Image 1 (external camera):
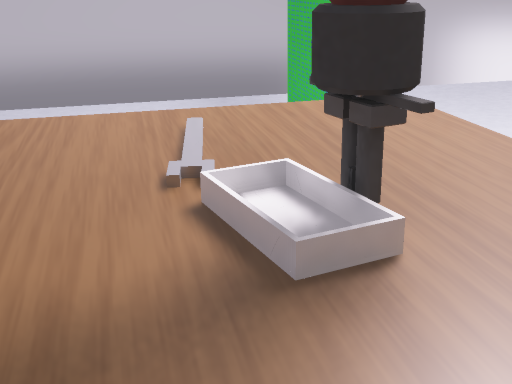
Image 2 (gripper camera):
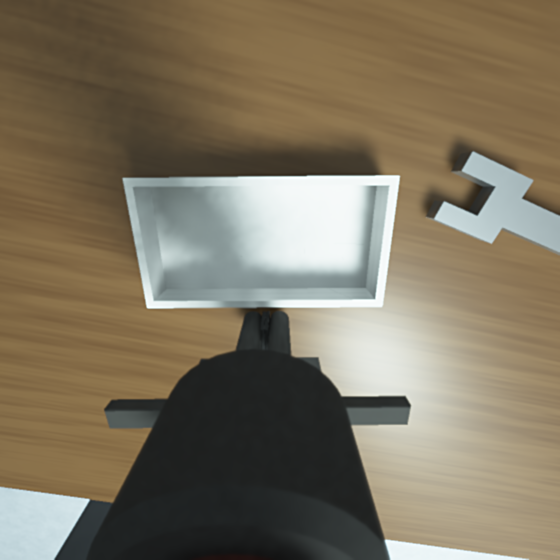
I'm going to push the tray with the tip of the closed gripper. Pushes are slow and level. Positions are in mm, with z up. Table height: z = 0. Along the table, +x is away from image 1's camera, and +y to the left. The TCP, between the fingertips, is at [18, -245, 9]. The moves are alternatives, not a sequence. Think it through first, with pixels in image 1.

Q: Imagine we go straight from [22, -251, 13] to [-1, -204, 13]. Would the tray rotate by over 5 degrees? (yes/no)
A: Center of mass: [291, 214]
Path: [367, 189] to [300, 202]
Looking along the push, its line passes 1 mm right of the center of mass.
That leaves almost no lever to turn it.
Answer: no

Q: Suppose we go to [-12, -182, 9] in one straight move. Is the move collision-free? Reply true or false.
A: Path of the gripper's tip: [359, 198] to [266, 216]
Height above the table: 9 mm to 9 mm
After 9 mm, a finger hits the tray at [330, 179].
Answer: false

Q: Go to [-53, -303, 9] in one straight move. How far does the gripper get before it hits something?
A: Path of the gripper's tip: [359, 198] to [485, 240]
Height above the table: 9 mm to 9 mm
Nothing is in the way.
Answer: All the way

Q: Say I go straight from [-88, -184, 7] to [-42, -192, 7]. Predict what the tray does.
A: Center of mass: [291, 214]
Path: [272, 275] to [283, 238]
The line of the push goes through the center of mass.
The fingertip meets that side 55° from head-on, so it slides along it, and the force ends up right of the center of mass.
That turns it counterclockwise.
Answer: It slides, and turns counterclockwise by about 10° (seen from above).

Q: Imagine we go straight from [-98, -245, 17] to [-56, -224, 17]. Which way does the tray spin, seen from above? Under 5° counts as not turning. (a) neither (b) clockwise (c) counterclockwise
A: Center of mass: [291, 214]
Path: [399, 265] to [343, 231]
The line of the push goes through the center of mass.
That leaves almost no lever to turn it.
Answer: a

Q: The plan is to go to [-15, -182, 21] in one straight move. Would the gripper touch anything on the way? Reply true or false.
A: Path of the gripper's tip: [359, 198] to [265, 199]
Height above the table: 9 mm to 21 mm
After 9 mm, a finger hits the tray at [331, 180].
Answer: true

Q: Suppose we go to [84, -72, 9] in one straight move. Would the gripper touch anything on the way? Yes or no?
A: Path of the gripper's tip: [359, 198] to [120, 171]
Height above the table: 9 mm to 9 mm
After 13 mm, a finger hits the tray at [322, 176].
Answer: Yes

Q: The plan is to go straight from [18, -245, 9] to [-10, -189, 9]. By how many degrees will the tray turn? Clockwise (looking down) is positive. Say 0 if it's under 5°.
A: Center of mass: [291, 214]
Path: [359, 198] to [276, 214]
The line of the push goes through the center of mass.
That leaves almost no lever to turn it.
Answer: 0
